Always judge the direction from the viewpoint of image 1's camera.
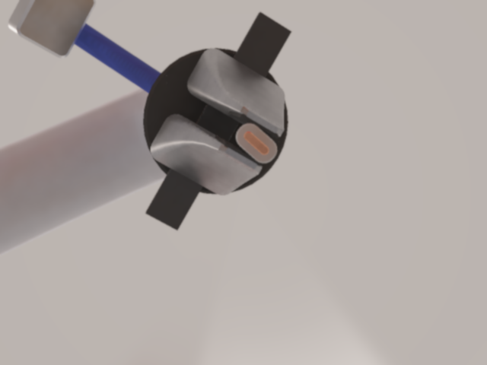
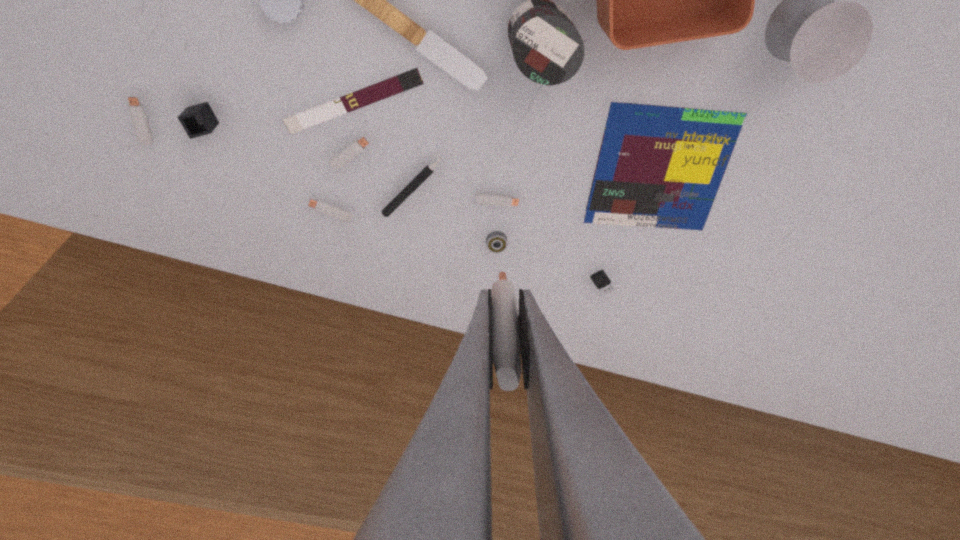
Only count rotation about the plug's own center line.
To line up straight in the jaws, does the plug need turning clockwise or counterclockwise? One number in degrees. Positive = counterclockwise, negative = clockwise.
11
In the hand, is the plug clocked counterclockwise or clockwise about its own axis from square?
clockwise
